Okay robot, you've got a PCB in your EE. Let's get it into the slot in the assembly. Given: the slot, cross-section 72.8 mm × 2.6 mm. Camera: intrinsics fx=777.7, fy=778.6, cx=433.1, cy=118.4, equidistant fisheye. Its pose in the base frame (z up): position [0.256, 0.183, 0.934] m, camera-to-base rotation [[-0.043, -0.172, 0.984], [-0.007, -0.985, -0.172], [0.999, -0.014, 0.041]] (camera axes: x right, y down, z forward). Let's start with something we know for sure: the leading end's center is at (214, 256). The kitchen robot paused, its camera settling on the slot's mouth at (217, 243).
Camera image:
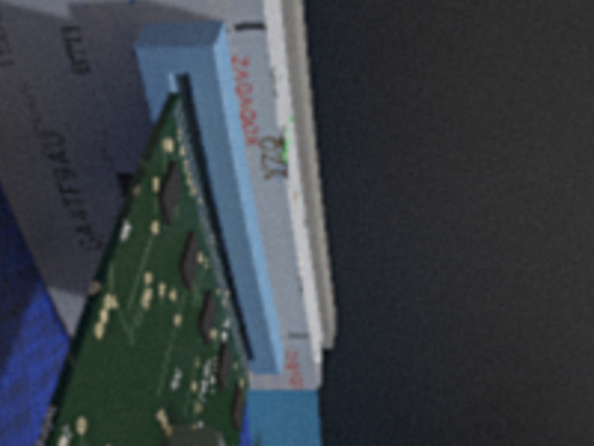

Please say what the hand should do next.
It's lined up and straight, so guide it straight in.
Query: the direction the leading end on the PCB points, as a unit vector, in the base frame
[0.89, 0.46, 0.03]
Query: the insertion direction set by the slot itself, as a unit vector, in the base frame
[0.89, 0.45, 0.00]
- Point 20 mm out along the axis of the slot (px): (198, 330)
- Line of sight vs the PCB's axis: 49°
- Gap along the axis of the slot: 3.3 mm
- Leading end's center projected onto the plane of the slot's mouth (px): (217, 243)
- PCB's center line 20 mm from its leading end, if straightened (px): (196, 346)
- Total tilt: 2°
